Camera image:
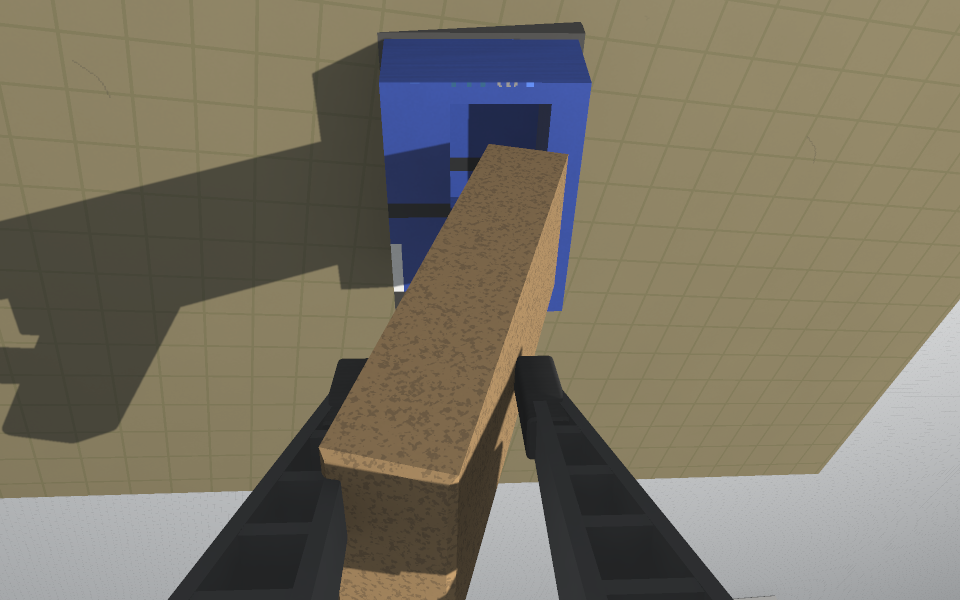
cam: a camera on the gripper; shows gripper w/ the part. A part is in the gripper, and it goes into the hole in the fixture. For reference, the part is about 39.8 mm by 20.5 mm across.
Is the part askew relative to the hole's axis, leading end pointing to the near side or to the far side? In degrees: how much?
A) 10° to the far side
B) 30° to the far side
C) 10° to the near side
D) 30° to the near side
A
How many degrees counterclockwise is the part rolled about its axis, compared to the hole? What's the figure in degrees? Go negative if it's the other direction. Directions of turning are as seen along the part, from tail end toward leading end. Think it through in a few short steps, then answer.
Across its leading end, its midline runs from [491, 211] to [557, 220]
Matched to the hole, that would run from [491, 211] to [557, 220]
So it's rolled about 0°
So: 0
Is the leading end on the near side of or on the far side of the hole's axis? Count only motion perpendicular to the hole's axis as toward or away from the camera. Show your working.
Leading end at [523, 216], hole at [497, 178]
Gap along the axis ≈ 10.9 mm
Pushed straight in, it lands at [520, 192]
Its miss has a component of 16.5 px to the far side
Scale that way ≈ 2.99 px/mm
Offset = 16.5 / 2.99 = 5.5 mm
So: far side
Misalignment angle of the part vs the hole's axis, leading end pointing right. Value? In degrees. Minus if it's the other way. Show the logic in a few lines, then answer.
Leading end at [523, 216]
50 mm back along its center line: [481, 323]
If it were straight, that would be at [542, 351]
The difference has a component of 56.5 px left
At about 4.56 px/mm, that's 56.5 / 4.56 = 12.4 mm
Its tail end leans asin(12.4 / 50) = 14° that way, so its leading end points right
So: 14
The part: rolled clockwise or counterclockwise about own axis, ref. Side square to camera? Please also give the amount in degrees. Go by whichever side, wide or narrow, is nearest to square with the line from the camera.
15° counterclockwise
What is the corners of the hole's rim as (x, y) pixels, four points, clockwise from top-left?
[449, 104], [551, 104], [538, 243], [450, 243]
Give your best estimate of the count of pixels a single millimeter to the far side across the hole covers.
3.0
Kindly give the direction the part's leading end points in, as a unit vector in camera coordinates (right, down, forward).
[0.23, -0.55, 0.80]
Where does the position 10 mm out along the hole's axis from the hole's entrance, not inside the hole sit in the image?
[499, 200]
